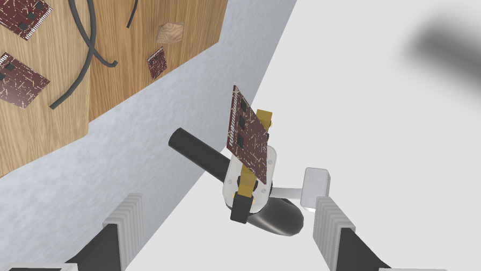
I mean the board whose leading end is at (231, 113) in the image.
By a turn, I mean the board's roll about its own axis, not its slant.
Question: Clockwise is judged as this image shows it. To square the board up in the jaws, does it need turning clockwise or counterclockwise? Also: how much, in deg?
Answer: 13° clockwise

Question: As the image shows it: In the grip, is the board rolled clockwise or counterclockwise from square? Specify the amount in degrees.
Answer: 13° counterclockwise

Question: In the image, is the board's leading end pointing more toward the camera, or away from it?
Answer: toward
